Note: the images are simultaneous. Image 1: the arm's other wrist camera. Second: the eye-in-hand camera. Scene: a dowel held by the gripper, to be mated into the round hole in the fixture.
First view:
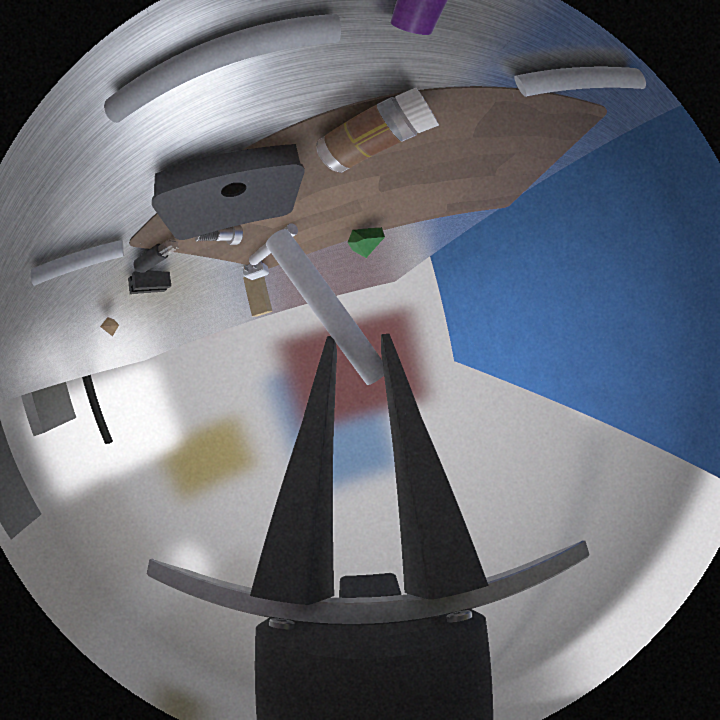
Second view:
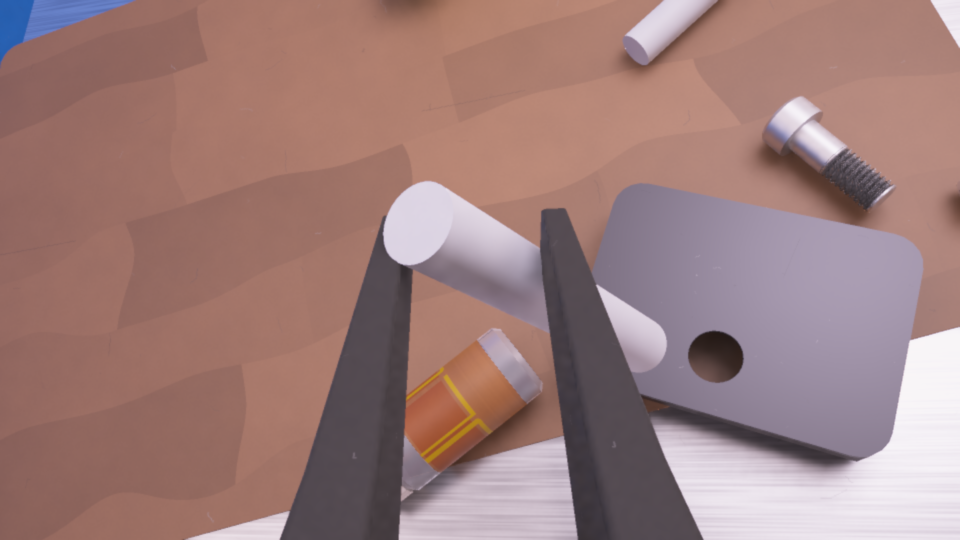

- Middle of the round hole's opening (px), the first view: (233, 189)
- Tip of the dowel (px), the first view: (277, 238)
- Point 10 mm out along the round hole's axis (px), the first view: (235, 203)
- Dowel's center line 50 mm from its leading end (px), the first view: (333, 315)
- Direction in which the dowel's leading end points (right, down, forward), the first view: [-0.58, -0.80, -0.15]
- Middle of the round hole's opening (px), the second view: (715, 356)
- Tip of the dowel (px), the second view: (639, 345)
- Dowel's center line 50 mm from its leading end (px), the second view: (538, 289)
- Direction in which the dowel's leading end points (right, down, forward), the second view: [0.56, 0.29, 0.78]
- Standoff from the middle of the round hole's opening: 44 mm
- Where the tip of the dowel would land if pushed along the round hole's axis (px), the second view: (642, 381)
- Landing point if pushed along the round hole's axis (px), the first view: (264, 171)
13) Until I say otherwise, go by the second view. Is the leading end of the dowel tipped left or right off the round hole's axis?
Right
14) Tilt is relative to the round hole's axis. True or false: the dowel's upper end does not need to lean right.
false
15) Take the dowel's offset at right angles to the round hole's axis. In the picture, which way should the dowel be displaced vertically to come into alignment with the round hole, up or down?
Up
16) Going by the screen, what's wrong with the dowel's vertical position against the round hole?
It's low
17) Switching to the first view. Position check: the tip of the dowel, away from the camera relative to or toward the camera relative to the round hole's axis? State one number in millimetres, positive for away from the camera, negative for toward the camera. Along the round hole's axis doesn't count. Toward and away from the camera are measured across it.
-12
